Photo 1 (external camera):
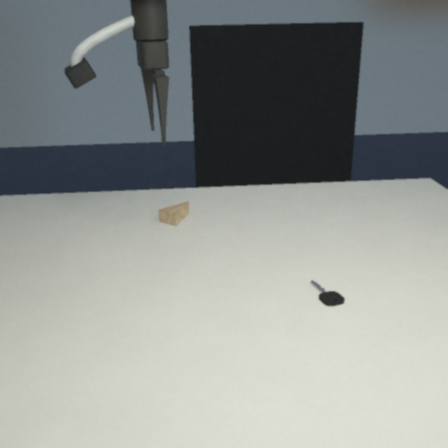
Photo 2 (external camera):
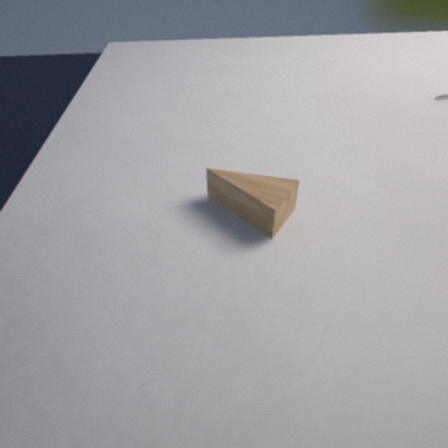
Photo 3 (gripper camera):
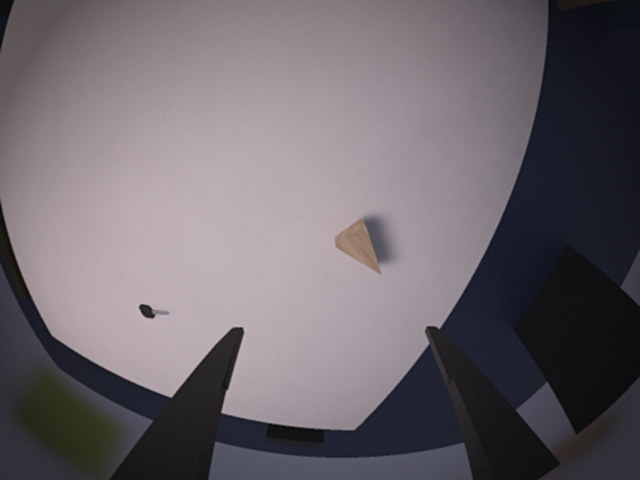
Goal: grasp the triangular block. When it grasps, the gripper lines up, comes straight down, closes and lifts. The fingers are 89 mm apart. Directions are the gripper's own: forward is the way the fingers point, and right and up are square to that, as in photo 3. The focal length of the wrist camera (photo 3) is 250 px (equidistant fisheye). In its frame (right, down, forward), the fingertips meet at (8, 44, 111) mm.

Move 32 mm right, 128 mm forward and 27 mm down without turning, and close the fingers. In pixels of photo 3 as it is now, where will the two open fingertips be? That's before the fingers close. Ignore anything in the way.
(313, 250) and (403, 251)

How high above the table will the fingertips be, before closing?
14 mm

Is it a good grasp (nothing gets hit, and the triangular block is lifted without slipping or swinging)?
Yes

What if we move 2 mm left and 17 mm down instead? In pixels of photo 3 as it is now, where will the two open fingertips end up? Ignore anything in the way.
(245, 350) and (412, 350)

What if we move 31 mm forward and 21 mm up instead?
(252, 259) and (415, 261)

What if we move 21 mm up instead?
(236, 296) and (437, 296)

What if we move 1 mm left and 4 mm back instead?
(240, 335) and (426, 334)
